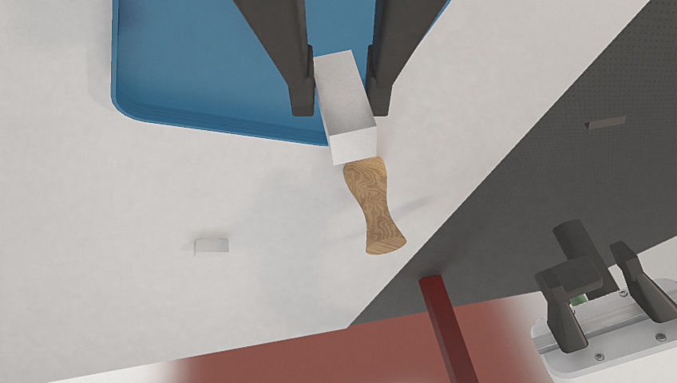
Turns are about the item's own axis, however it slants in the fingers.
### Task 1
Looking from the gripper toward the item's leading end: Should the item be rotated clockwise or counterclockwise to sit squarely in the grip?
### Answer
clockwise

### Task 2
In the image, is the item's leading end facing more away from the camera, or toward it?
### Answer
away

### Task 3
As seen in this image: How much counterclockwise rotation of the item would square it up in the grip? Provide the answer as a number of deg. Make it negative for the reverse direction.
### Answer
-12
